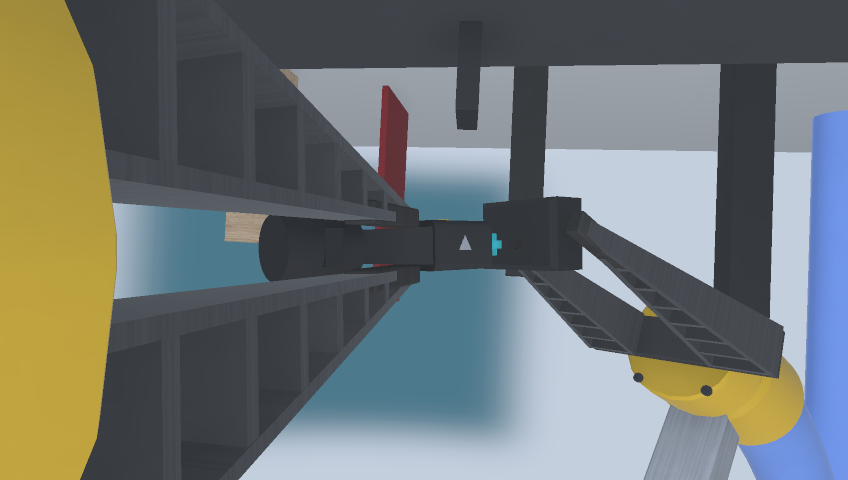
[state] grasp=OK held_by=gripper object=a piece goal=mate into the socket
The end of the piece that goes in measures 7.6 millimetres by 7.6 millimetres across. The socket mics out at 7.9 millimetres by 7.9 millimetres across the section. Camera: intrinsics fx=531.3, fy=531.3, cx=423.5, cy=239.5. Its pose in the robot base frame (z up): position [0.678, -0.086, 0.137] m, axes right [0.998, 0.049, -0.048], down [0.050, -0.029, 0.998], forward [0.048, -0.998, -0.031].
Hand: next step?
It's lined up and straight, so push it straight in.
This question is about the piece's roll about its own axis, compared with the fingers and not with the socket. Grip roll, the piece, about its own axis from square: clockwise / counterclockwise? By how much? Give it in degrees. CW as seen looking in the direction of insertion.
0 degrees
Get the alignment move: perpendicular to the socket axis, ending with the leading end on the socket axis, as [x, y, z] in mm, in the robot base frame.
[0.0, 0.0, 0.0]
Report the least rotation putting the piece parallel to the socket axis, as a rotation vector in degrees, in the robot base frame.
[0, 0, 0]
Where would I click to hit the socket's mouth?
(513, 244)
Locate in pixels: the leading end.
(493, 244)
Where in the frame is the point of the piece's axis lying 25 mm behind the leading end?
(439, 245)
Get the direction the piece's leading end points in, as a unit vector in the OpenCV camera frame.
[0.77, -0.01, 0.63]
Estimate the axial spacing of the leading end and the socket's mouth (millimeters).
10.4
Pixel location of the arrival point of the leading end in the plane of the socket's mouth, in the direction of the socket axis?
(513, 244)
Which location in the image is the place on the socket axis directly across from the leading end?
(493, 244)
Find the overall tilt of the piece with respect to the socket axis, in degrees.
0
